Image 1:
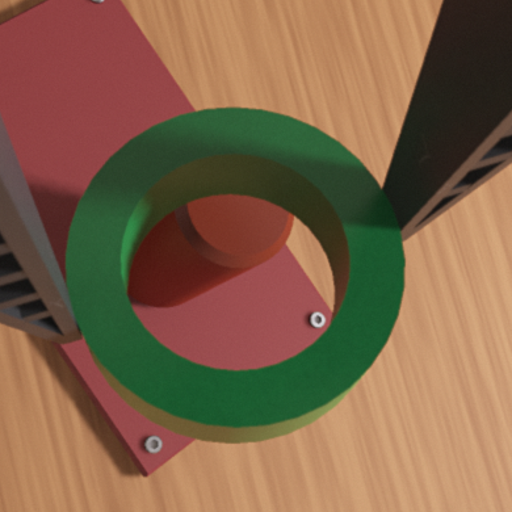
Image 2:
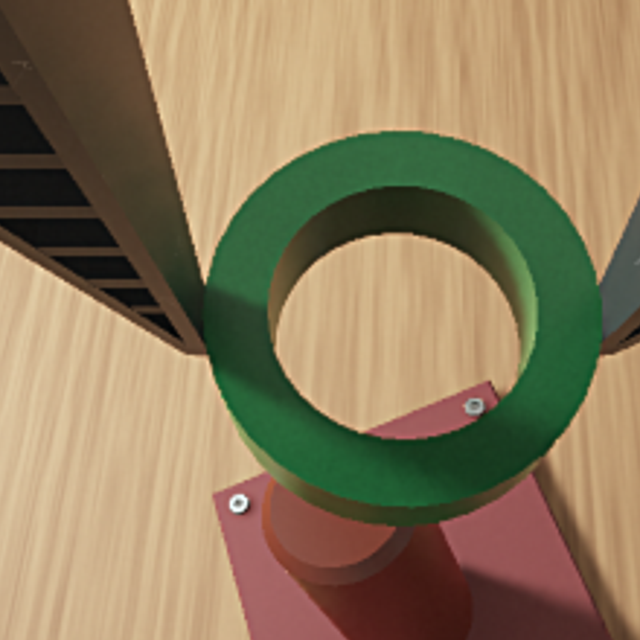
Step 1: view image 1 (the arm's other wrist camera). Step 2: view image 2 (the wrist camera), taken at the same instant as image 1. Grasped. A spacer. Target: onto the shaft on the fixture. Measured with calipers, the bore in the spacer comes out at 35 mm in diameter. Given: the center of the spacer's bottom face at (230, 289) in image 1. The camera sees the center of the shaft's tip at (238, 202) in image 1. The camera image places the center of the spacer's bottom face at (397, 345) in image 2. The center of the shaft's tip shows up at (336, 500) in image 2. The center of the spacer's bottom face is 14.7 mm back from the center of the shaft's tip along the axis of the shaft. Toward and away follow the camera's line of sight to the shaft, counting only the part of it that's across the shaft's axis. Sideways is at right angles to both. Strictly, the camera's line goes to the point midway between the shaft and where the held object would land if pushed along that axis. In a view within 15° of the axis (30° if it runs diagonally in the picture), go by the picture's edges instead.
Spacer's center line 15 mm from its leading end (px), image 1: (235, 259)
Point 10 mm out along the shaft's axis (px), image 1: (257, 188)
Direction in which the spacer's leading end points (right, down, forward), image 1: [0.00, 0.33, 0.94]
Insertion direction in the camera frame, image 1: [-0.29, 0.19, 0.94]
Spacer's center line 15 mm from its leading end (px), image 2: (402, 309)
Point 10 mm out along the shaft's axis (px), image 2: (318, 473)
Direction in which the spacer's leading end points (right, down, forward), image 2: [0.00, 0.33, 0.94]
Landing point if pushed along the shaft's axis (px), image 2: (416, 392)
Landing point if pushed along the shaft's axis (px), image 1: (203, 302)
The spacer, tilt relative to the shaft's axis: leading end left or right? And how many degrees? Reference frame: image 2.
Left, 7°
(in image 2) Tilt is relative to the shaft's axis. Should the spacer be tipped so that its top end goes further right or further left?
left
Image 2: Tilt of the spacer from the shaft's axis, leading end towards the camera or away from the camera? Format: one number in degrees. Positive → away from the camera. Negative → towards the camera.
17
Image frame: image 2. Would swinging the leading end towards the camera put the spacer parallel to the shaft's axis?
Yes
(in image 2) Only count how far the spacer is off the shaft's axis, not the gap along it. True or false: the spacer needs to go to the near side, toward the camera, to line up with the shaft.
True
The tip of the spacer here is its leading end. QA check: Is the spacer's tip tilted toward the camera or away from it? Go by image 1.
The tip is tilted 10° away from the camera.
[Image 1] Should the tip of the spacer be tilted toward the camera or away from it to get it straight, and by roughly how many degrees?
Toward the camera, 10°
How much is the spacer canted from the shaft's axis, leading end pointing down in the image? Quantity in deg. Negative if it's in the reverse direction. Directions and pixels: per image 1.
16
